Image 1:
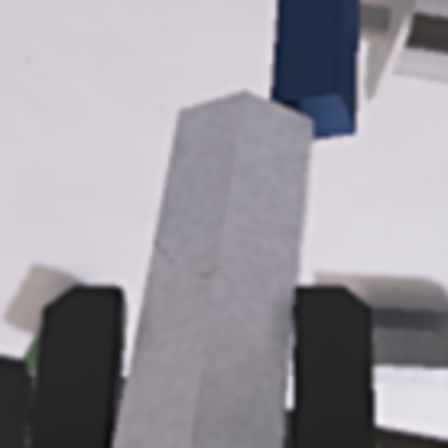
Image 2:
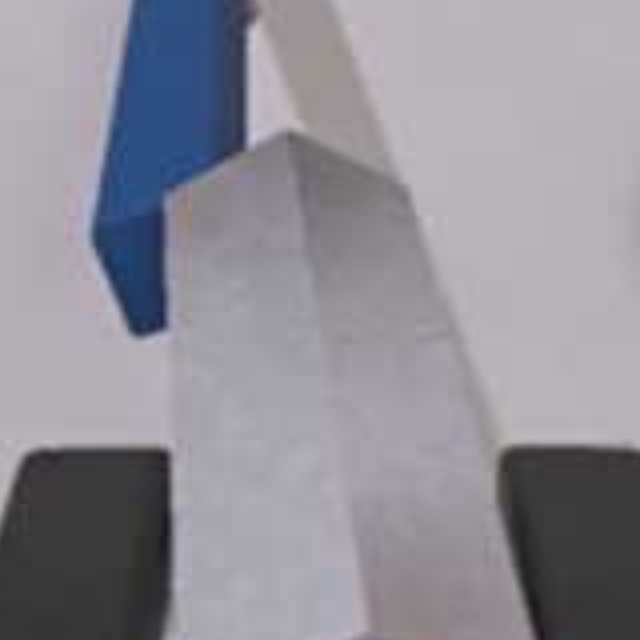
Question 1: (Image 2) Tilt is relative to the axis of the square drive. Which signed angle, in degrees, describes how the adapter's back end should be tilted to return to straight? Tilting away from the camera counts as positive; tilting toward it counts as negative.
-4°

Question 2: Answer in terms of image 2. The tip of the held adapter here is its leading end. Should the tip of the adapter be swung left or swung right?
It should be swung right.

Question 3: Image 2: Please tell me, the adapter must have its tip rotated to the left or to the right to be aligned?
To the right.

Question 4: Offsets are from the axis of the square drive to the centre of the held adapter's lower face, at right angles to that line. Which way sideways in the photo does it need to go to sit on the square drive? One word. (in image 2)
left

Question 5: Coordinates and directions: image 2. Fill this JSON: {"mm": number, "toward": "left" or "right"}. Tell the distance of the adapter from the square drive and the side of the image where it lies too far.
{"mm": 5.7, "toward": "right"}

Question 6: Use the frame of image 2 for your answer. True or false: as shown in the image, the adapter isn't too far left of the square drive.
True

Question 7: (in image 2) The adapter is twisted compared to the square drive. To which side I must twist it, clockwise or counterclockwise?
Counterclockwise

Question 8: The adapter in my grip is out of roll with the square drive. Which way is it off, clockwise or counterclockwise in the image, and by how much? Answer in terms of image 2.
Clockwise, by 18°.

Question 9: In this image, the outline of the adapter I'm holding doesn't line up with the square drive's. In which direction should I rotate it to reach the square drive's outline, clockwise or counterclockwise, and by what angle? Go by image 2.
Counterclockwise, 18°.

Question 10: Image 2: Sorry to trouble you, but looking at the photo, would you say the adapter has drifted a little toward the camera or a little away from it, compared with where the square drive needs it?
toward

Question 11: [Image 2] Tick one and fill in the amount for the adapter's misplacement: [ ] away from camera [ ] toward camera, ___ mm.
Toward camera, 1.6 mm
